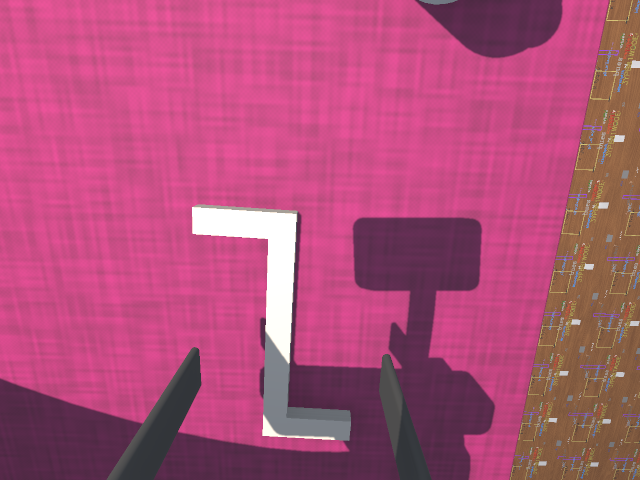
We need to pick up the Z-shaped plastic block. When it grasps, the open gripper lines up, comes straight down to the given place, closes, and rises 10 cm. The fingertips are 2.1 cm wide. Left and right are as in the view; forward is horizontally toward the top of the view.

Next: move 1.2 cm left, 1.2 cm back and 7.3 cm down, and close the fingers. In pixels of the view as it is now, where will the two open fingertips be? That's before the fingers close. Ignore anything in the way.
(221, 315) and (343, 319)

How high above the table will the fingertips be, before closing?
0.7 cm

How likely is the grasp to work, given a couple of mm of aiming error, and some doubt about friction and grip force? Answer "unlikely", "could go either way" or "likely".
likely

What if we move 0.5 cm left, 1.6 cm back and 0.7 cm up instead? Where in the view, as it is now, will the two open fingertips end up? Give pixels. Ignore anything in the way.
(187, 406) and (369, 412)
